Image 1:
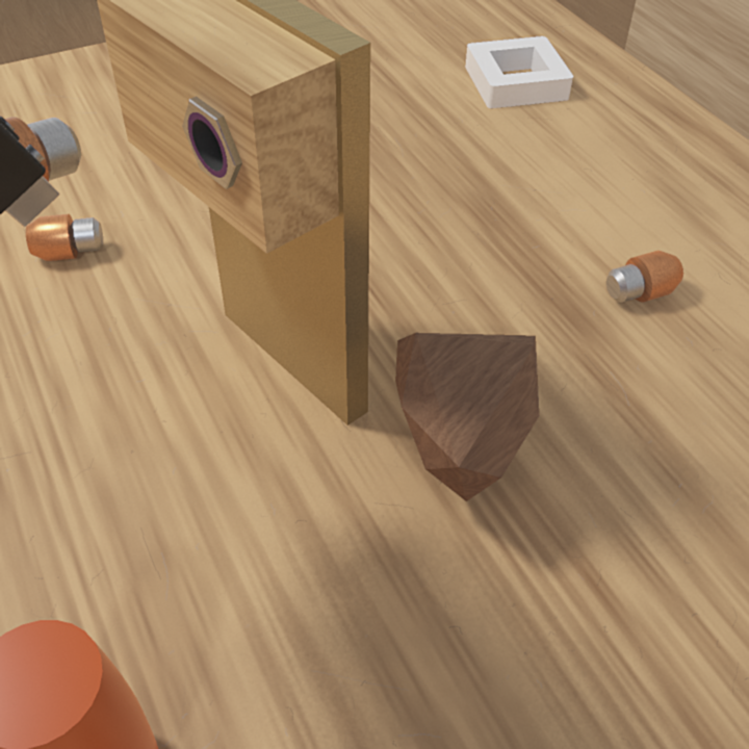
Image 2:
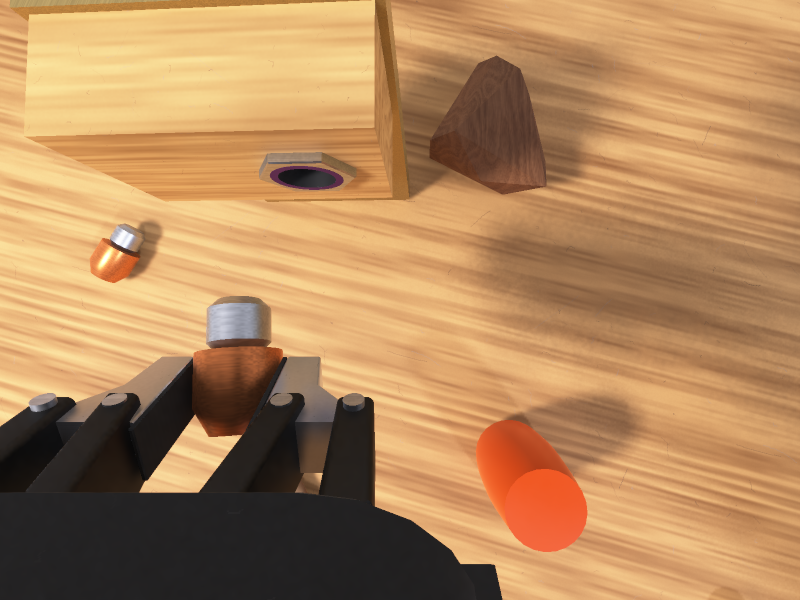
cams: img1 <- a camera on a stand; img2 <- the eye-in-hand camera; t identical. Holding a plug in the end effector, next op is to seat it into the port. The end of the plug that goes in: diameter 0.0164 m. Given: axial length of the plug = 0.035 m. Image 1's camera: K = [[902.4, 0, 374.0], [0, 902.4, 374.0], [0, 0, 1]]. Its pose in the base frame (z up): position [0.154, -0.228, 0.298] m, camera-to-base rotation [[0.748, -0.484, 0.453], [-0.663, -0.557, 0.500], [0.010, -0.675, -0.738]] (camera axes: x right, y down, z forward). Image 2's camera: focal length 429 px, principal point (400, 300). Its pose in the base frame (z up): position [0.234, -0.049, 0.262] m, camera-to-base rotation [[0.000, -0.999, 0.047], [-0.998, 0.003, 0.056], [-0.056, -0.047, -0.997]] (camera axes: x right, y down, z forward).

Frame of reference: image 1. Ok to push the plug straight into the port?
Not yet. Swing the plug's rear end 5° toward the bottom of the picture and 10° to the far side, pivoting on its tip. Shift the plug 16 mm toward the bottom of the picture and 9 mm to the near side. Then slide it straight in.
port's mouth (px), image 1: (207, 145)
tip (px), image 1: (70, 143)
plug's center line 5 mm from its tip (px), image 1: (54, 148)
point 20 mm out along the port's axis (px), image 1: (151, 170)
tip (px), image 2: (239, 300)
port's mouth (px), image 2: (307, 178)
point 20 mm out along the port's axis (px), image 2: (306, 246)
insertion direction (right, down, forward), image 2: [0.00, -1.00, 0.05]
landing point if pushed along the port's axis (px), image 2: (242, 170)
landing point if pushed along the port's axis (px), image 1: (174, 100)
